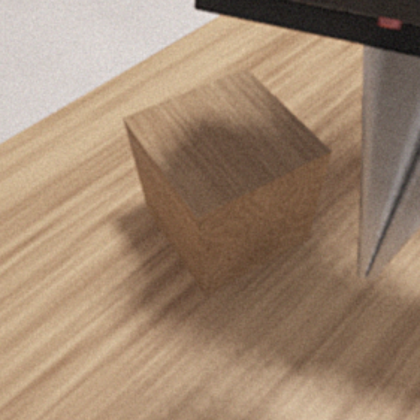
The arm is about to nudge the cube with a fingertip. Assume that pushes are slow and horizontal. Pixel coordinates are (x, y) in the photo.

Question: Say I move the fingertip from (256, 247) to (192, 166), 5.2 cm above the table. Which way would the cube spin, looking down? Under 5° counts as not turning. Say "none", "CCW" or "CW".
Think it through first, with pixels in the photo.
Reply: In the photo, it goes mostly up.
The center of mass is at (225, 185). Projected to the push's height, it's at (224, 151).
The push's line passes left of the center of mass.
Pushing up, left of the center of mass, turns it clockwise.
Answer: CW
